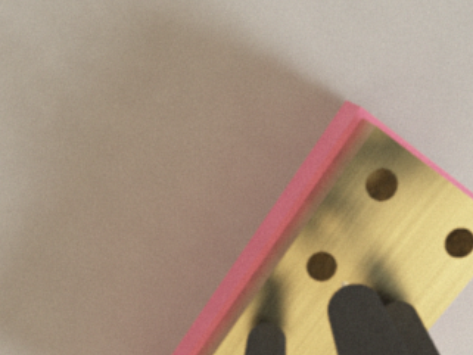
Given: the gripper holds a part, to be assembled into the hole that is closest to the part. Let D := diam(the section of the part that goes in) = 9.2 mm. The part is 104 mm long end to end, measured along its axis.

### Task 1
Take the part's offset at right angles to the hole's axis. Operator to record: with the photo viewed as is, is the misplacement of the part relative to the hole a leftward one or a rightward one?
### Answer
Rightward

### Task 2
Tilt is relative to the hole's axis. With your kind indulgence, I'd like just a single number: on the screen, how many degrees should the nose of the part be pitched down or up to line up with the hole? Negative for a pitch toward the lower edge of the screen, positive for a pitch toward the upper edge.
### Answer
+2°

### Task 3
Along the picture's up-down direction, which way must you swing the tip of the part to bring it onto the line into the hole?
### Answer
Upward

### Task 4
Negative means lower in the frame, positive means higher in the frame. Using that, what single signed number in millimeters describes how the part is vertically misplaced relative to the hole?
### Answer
+2.8 mm

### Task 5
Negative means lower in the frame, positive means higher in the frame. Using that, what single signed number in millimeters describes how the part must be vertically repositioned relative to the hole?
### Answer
-2.8 mm

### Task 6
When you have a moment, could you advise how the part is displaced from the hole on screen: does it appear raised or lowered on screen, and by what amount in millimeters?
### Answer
Raised, 2.8 mm
